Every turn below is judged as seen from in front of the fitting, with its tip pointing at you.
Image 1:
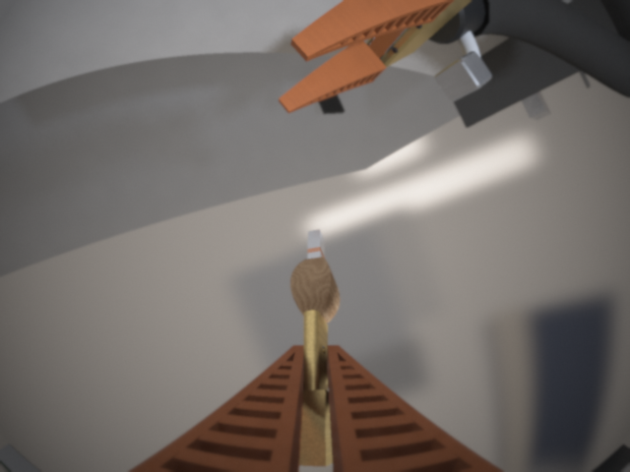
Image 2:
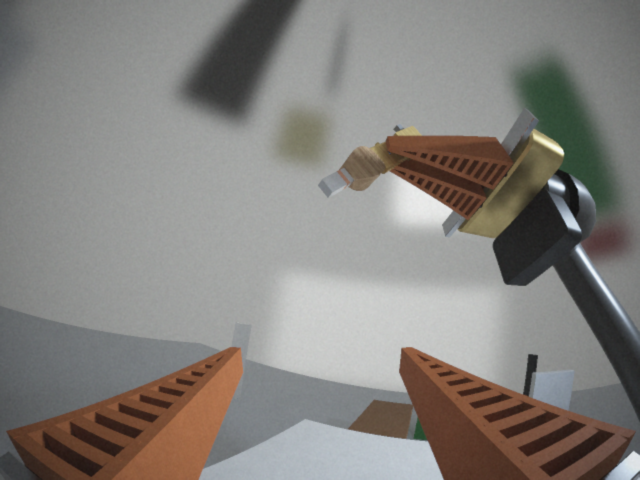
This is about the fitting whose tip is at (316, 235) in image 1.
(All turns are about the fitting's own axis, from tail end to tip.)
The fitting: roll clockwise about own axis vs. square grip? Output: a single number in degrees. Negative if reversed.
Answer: 15
